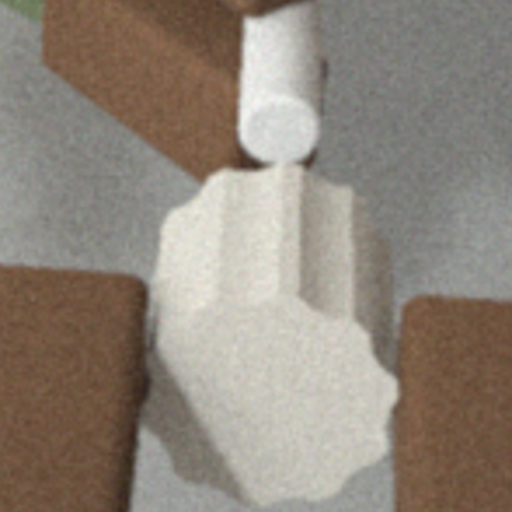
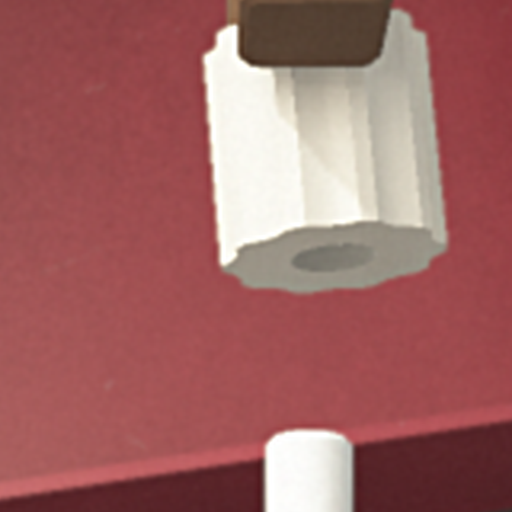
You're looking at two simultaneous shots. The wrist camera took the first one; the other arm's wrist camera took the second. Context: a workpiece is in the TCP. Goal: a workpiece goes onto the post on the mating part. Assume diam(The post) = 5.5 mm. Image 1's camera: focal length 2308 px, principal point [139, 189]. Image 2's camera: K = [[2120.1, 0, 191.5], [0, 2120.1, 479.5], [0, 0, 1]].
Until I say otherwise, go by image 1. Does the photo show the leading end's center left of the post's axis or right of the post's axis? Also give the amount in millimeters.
Left, 0.1 mm
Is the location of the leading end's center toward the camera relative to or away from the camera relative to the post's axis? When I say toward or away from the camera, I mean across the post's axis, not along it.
Away
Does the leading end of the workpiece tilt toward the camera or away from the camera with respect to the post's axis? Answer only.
Away
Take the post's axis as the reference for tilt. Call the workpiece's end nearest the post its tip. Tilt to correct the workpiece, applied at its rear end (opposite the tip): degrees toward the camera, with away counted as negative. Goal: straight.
-4°
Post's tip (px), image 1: [280, 133]
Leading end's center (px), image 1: [273, 265]
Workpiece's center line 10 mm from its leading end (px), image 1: [270, 355]
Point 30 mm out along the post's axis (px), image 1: [269, 424]
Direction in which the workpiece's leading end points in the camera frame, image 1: [0.07, -0.50, 0.86]
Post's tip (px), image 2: [308, 440]
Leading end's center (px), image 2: [334, 258]
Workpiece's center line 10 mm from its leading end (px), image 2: [321, 116]
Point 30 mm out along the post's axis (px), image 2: [302, 12]
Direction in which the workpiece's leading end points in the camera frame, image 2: [0.07, 0.97, -0.21]
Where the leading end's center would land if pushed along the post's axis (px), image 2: [337, 440]
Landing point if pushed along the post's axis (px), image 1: [277, 156]
